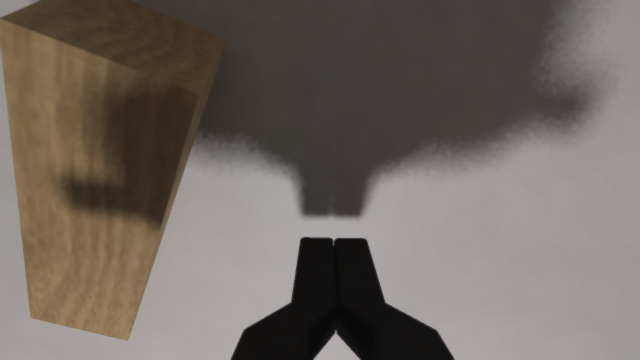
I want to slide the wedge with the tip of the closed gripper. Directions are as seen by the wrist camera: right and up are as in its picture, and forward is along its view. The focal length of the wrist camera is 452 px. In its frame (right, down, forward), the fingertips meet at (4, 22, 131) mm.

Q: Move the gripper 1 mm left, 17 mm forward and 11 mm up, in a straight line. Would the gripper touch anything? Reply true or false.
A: true
